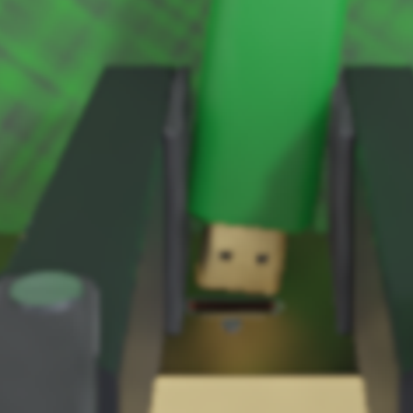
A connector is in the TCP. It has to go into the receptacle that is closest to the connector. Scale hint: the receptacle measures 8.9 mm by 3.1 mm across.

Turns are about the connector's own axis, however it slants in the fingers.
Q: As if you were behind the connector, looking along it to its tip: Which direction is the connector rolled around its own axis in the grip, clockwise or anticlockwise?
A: anticlockwise
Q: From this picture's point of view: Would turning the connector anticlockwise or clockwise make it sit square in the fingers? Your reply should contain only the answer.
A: clockwise
